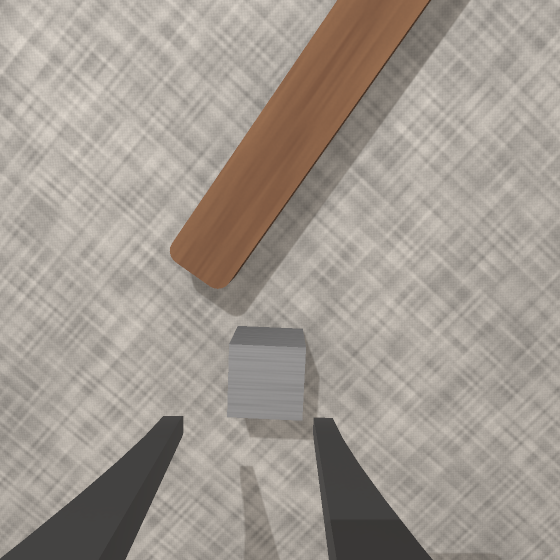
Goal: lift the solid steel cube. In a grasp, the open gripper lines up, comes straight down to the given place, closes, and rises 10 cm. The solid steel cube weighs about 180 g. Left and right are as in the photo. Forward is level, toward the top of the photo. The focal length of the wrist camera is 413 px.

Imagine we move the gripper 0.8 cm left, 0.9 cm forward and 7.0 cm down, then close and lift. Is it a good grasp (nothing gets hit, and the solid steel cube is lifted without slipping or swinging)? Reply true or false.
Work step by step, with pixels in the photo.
Open fingertips: [203, 330] and [285, 331]
Their height above the table: -0.3 cm
Way in: a finger hits the solid steel cube at [296, 346].
Answer: false
